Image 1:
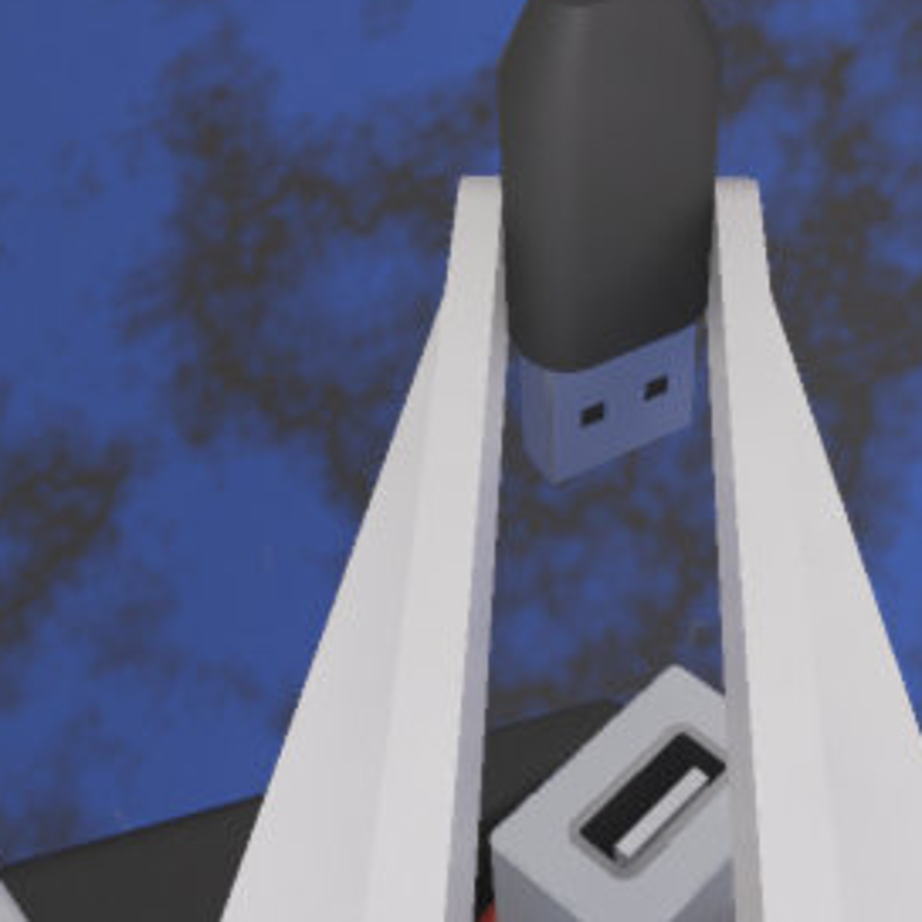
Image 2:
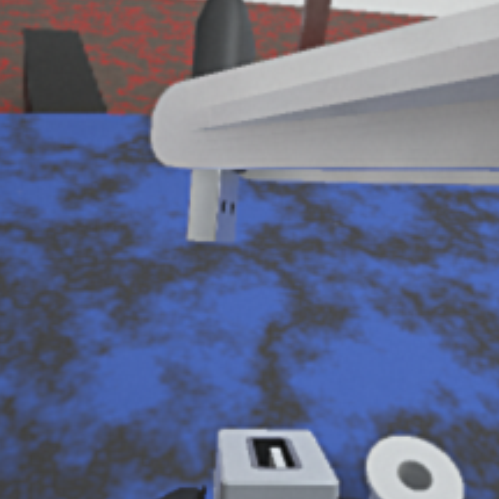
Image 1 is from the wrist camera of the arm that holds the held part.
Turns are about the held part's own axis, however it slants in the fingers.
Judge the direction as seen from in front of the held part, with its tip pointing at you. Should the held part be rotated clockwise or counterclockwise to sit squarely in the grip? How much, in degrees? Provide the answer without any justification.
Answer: 31° counterclockwise
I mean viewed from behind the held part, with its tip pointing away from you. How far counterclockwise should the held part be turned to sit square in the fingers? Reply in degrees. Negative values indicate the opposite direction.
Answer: -31
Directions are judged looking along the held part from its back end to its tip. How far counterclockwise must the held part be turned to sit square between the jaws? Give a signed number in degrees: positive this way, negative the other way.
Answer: -31
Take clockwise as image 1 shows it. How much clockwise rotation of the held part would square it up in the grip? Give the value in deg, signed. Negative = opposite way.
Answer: +31
